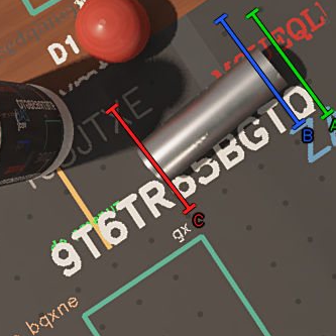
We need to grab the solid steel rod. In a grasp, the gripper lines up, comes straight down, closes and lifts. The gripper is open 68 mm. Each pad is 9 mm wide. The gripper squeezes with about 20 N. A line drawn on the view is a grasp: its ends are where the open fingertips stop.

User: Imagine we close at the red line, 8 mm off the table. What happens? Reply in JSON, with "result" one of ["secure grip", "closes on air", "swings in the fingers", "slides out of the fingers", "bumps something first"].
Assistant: {"result": "secure grip"}
